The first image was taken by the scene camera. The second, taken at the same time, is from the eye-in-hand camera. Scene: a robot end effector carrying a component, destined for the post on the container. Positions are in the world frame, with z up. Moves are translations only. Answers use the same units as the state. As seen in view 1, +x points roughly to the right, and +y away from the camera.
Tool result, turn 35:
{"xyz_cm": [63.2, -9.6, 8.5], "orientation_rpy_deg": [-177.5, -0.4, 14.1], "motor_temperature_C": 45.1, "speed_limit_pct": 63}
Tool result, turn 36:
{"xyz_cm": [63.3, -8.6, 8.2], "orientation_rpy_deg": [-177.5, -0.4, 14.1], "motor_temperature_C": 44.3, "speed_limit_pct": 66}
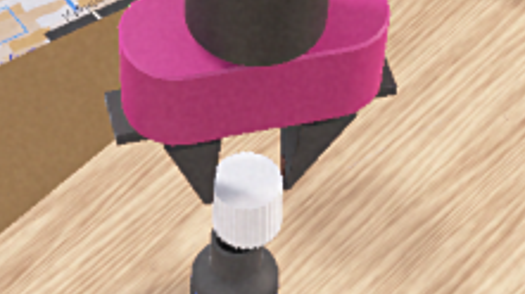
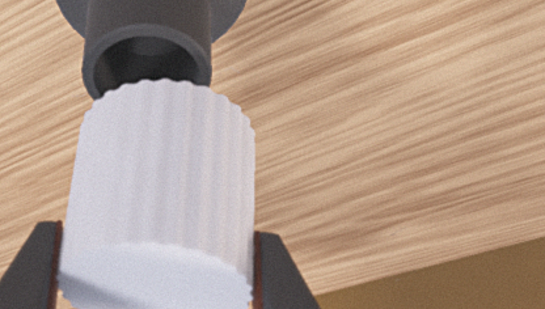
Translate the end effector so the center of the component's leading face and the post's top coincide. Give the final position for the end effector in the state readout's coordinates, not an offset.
[62.9, -8.5, 7.0]
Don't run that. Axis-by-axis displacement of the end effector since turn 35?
[0.1, 1.0, -0.3]
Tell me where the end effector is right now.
[63.3, -8.6, 8.2]
